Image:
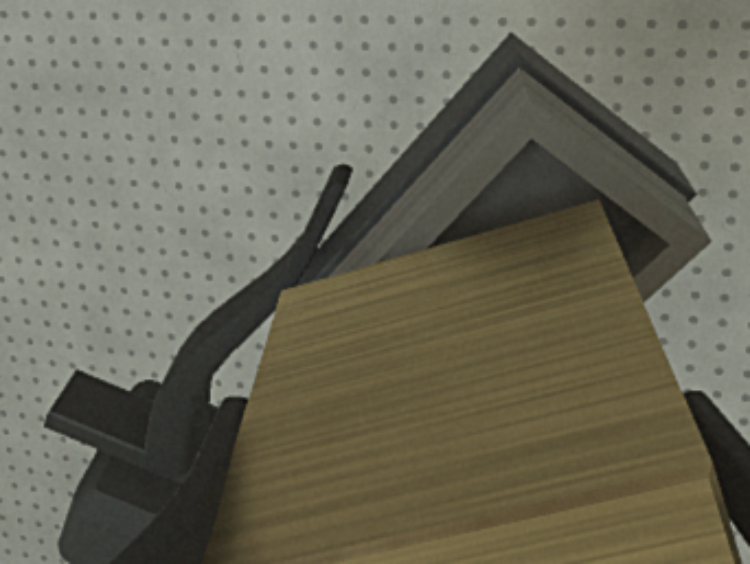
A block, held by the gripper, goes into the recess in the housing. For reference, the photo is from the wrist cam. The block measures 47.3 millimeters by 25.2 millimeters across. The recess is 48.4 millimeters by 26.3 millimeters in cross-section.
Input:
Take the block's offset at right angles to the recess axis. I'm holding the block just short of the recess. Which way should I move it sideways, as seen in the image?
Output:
Right.

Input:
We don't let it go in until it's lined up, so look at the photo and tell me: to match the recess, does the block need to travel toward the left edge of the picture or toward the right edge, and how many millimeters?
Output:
Toward the right edge, 4 mm

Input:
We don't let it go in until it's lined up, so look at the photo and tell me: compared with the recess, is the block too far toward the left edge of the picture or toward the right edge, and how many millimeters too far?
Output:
Toward the left edge, 4 mm

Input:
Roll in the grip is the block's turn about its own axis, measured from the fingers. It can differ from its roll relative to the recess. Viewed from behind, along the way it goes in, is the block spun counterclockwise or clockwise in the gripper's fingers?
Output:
counterclockwise

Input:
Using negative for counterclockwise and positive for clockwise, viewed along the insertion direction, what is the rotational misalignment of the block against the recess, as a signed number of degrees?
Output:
+32°
